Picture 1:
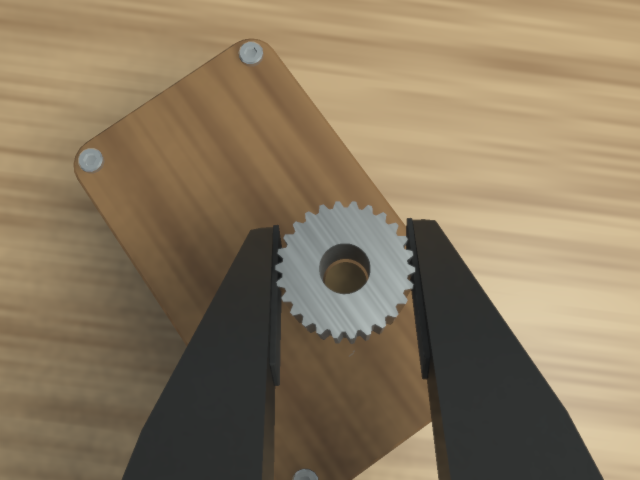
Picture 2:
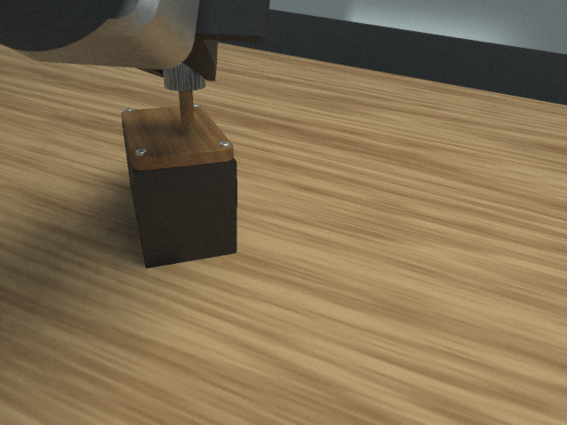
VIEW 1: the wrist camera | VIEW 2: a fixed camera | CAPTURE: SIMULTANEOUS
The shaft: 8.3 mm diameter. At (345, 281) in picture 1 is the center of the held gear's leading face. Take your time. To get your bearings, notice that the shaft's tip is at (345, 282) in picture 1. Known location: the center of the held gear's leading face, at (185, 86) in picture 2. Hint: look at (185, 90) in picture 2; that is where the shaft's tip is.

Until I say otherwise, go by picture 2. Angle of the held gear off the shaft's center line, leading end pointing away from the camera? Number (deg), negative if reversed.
-0.1

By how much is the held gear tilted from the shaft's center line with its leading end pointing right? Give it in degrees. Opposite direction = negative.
0.1
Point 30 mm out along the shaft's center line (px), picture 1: (344, 256)
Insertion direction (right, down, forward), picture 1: [0.04, 0.19, 0.98]
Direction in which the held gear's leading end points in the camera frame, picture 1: [0.04, 0.19, 0.98]
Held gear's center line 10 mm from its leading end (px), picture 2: (183, 69)
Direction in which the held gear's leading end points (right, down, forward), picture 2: [-0.02, 0.89, 0.45]
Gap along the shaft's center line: 2 mm
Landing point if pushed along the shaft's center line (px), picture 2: (185, 90)
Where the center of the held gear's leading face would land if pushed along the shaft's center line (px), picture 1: (345, 283)

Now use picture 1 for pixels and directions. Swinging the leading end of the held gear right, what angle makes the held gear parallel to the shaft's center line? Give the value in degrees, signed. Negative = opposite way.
-0.1
